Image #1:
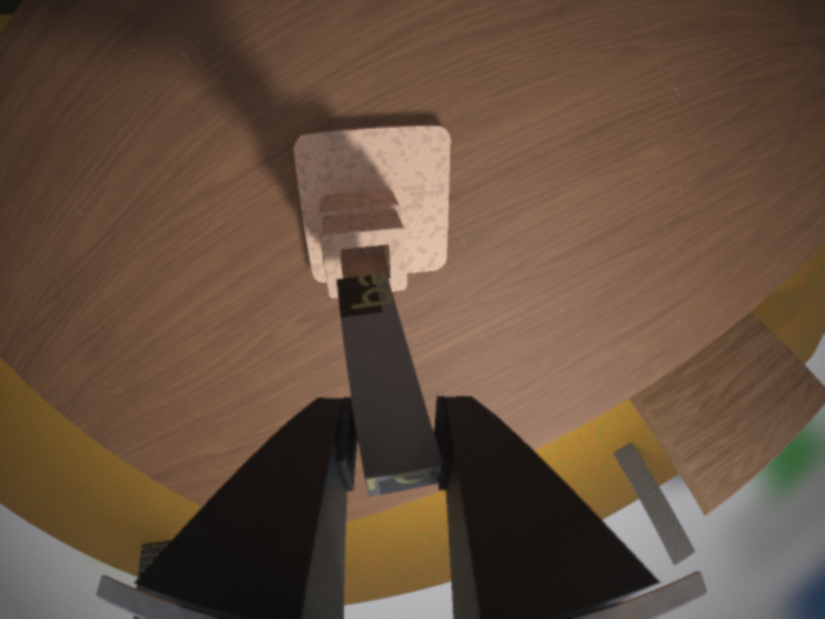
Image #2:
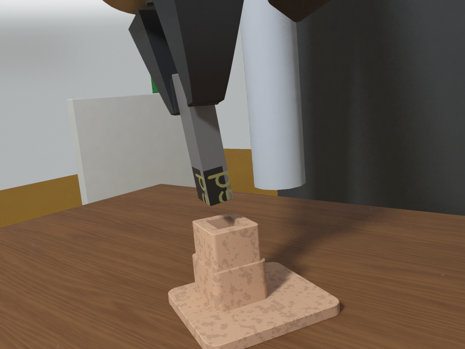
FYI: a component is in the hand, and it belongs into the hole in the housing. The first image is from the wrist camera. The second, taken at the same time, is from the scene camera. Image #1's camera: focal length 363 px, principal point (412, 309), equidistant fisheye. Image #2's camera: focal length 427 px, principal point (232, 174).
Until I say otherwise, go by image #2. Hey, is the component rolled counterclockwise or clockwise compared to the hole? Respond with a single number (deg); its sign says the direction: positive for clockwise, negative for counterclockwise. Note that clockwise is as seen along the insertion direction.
0.7
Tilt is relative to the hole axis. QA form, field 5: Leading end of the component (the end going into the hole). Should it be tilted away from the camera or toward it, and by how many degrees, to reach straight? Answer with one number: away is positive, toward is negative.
-4.8°
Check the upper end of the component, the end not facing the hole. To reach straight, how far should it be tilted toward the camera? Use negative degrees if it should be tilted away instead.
-4.8°
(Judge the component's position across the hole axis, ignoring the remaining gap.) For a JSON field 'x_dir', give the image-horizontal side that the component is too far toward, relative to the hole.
left
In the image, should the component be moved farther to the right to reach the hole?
Yes
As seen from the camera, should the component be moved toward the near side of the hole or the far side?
near
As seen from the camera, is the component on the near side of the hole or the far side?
far
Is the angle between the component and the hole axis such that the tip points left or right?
right
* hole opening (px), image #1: (365, 264)
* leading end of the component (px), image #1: (362, 290)
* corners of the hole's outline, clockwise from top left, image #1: (338, 249), (389, 244), (390, 278), (343, 284)
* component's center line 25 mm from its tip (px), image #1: (373, 345)
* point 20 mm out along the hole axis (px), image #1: (370, 294)
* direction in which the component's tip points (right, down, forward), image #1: [-0.22, -0.67, 0.71]
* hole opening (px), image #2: (224, 222)
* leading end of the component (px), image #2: (215, 199)
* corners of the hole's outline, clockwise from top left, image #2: (205, 221), (229, 216), (243, 223), (218, 229)
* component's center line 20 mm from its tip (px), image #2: (208, 163)
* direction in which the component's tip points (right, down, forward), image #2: [0.18, 0.95, 0.27]
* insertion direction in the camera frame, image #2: [0.08, 0.98, 0.18]
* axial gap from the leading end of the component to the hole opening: 12.9 mm
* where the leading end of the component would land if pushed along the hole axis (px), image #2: (217, 222)
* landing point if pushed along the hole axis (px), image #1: (359, 271)
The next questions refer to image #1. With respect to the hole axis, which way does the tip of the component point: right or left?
left
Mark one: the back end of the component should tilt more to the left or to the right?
left
